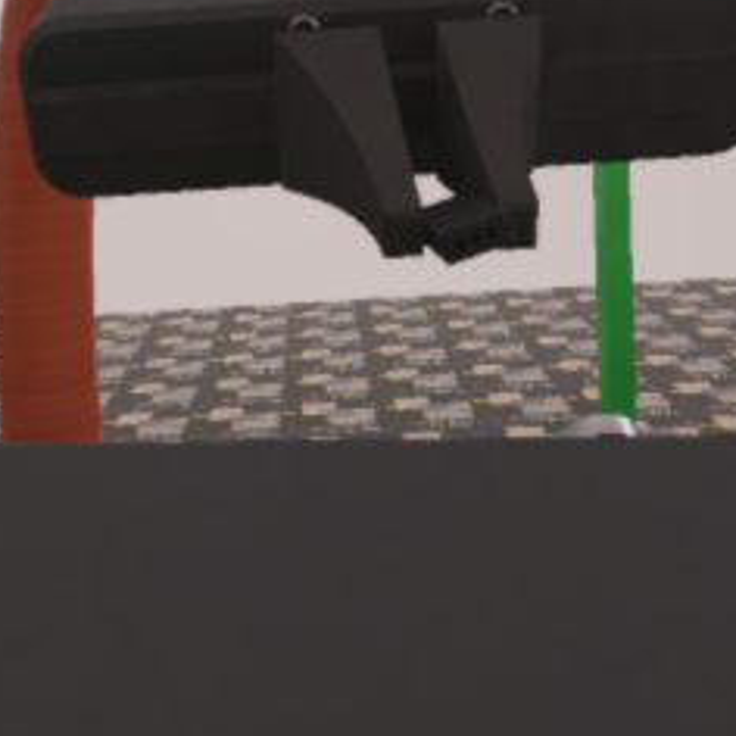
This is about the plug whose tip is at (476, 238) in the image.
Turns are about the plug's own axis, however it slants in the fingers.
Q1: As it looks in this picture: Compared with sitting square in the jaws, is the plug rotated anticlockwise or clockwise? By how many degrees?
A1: 16 deg anticlockwise
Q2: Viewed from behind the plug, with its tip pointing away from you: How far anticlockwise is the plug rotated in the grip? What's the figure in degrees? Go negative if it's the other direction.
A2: -16
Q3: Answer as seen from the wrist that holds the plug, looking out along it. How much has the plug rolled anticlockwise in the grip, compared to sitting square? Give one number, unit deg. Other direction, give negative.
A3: -16
